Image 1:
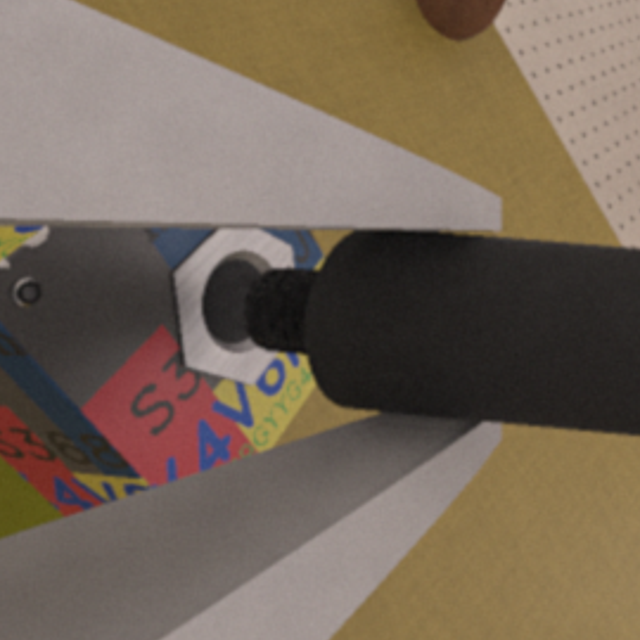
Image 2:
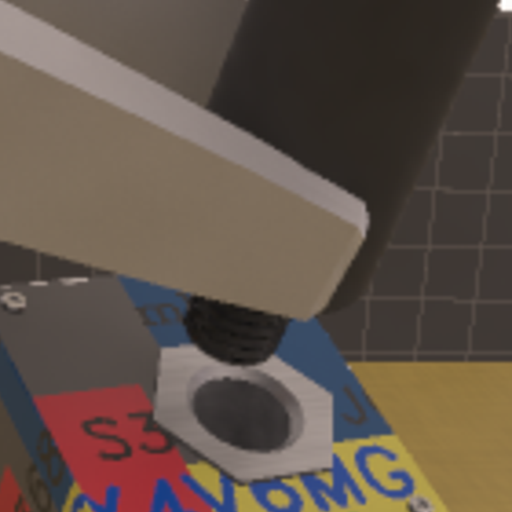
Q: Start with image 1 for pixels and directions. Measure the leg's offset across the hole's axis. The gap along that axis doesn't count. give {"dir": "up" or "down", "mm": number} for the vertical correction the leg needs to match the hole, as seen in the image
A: {"dir": "up", "mm": 1}

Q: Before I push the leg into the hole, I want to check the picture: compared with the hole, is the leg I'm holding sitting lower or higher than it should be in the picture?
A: lower

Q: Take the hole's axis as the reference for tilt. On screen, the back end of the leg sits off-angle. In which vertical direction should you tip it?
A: Up

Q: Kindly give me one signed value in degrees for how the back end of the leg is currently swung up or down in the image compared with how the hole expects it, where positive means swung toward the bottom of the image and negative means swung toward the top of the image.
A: +3°

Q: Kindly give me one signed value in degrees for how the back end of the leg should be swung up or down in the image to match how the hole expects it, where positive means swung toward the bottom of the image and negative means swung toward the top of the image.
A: -3°

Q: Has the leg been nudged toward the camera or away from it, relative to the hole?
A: Toward it

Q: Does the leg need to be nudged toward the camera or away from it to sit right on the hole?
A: Away from it

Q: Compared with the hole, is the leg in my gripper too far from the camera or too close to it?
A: It's too close to the camera.
